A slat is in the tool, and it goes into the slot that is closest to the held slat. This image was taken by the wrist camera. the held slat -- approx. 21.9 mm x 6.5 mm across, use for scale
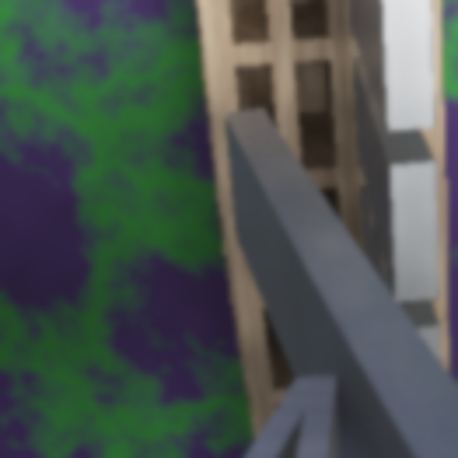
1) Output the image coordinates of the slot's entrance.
(258, 120)
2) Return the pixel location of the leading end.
(248, 173)
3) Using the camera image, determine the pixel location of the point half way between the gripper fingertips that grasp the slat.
(408, 399)
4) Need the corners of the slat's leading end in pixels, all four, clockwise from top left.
(224, 112), (263, 108), (272, 230), (235, 235)
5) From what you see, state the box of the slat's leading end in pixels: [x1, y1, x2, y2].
[224, 108, 272, 235]
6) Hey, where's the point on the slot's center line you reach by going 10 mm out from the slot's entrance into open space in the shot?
(257, 138)
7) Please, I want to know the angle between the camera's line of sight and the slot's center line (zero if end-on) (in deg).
20 degrees
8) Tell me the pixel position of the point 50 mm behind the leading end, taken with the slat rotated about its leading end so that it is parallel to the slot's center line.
(241, 344)
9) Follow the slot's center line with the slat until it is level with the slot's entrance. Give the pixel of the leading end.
(252, 117)
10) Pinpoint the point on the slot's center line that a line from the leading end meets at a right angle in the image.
(255, 177)
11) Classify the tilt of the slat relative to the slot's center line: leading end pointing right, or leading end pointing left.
left
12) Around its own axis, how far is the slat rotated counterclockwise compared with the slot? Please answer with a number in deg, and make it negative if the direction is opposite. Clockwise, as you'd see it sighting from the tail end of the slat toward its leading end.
-1
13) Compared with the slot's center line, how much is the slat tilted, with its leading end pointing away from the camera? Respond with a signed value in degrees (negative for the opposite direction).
+2
